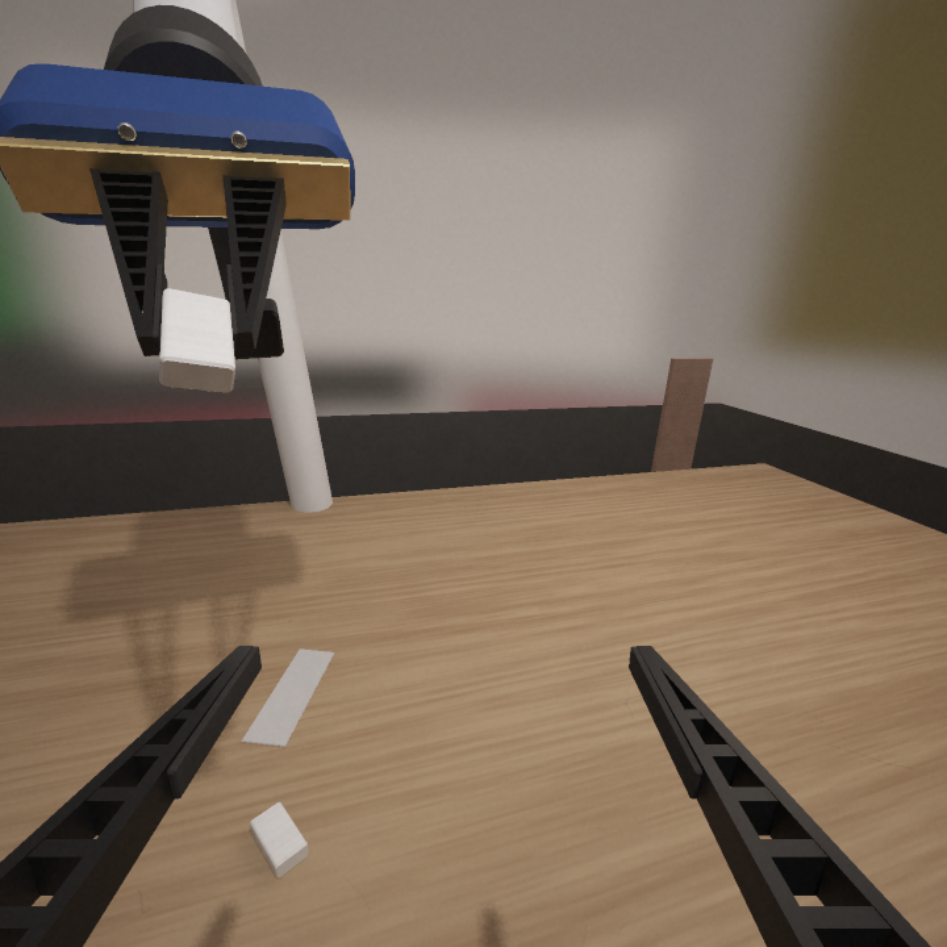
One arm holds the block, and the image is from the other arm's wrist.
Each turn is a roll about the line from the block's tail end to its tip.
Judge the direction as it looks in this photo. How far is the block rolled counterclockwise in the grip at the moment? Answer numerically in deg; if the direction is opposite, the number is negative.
-15.6
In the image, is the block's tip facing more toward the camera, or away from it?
Toward
